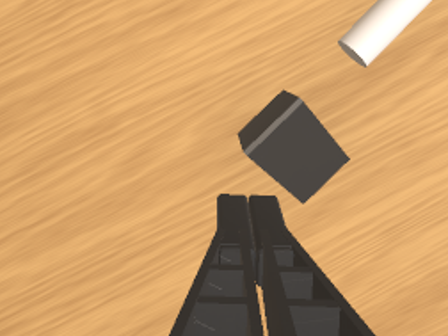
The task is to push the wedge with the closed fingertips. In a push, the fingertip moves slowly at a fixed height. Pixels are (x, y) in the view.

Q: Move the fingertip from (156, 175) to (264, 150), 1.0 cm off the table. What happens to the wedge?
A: It slides along with almost no turn.
